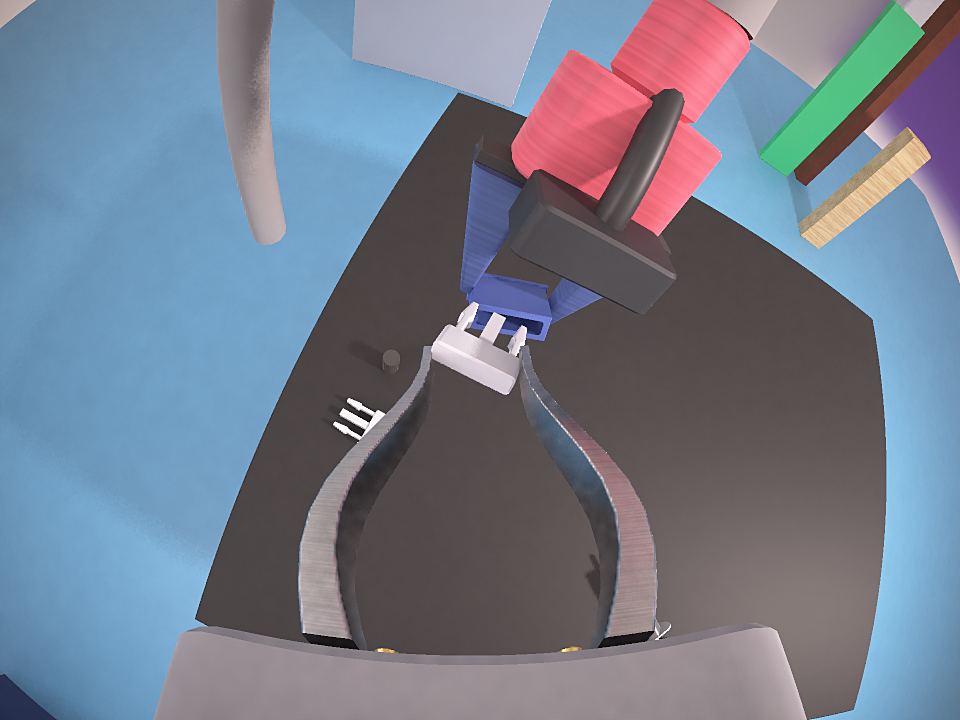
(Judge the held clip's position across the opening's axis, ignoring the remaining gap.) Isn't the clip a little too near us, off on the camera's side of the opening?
Yes

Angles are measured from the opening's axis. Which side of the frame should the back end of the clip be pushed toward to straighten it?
Right

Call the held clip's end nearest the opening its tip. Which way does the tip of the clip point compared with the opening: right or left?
Right

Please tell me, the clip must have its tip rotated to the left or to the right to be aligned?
To the left.

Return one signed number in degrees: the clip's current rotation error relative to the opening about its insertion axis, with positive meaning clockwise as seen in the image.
9

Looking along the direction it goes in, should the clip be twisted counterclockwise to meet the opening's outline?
Yes.

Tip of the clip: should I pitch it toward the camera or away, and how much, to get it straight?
Toward, 7°

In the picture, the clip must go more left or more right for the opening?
More right

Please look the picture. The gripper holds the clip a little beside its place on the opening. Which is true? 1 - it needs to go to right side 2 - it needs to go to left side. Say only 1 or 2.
1

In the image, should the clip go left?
No

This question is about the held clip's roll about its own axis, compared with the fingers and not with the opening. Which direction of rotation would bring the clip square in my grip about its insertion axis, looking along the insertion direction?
Counterclockwise
